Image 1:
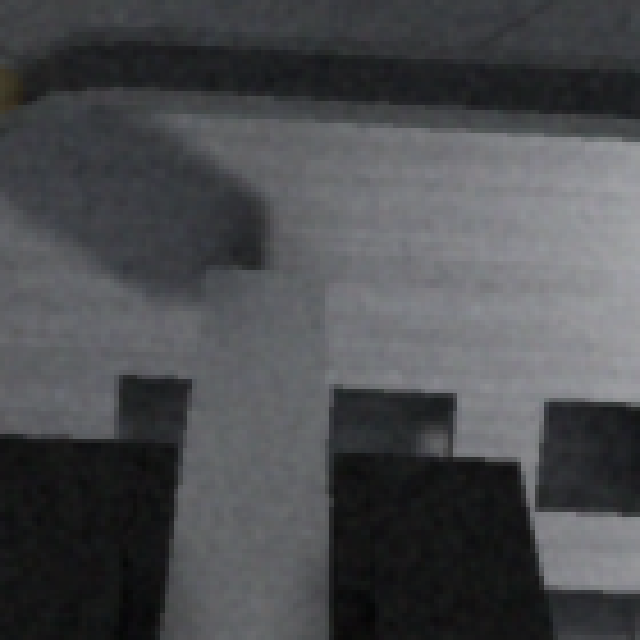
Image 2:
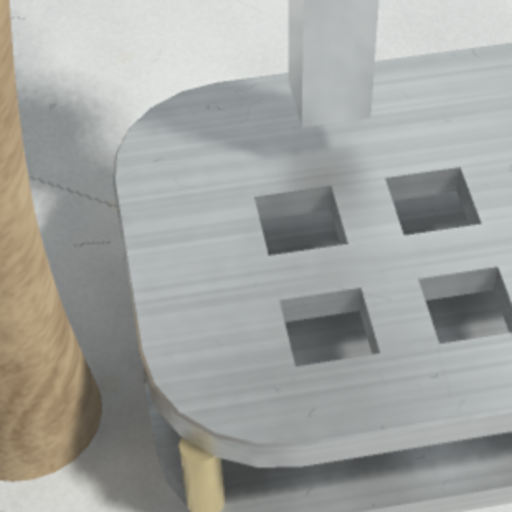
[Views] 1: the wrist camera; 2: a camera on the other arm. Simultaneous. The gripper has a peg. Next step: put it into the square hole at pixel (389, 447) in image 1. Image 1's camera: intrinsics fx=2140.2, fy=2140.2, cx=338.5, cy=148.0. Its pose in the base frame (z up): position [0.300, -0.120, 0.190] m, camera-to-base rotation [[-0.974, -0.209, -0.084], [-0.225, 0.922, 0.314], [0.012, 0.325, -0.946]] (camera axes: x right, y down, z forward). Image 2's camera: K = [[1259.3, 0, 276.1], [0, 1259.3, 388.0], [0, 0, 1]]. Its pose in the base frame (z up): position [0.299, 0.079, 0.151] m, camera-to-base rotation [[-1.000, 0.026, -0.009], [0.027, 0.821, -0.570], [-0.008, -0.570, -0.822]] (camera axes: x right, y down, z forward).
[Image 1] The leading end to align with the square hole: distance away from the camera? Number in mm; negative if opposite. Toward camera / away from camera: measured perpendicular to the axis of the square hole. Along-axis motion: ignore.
15
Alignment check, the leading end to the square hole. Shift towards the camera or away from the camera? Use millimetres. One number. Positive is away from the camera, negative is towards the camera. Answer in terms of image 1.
15
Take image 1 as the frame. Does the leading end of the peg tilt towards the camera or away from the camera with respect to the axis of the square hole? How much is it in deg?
0 degrees
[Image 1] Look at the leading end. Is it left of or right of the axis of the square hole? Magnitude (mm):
10 mm left
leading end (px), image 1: (262,323)
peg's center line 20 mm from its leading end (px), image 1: (256,434)
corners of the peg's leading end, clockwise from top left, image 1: (206,265), (324,272), (317,379), (201,373)
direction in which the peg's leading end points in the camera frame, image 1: [-0.01, -0.32, 0.95]
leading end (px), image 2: (328,100)
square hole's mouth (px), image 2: (432,200)
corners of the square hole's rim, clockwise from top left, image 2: (384,178), (460,167), (482,224), (403,235)
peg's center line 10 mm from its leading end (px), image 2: (330,41)
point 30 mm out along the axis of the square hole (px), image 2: (456,22)
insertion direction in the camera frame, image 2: [0.01, 0.57, 0.82]
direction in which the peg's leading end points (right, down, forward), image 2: [0.01, 0.57, 0.82]
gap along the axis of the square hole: 7 mm
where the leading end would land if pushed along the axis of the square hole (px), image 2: (327,139)
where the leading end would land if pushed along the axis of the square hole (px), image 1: (264,287)
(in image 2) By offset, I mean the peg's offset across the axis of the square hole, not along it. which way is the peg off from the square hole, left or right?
left
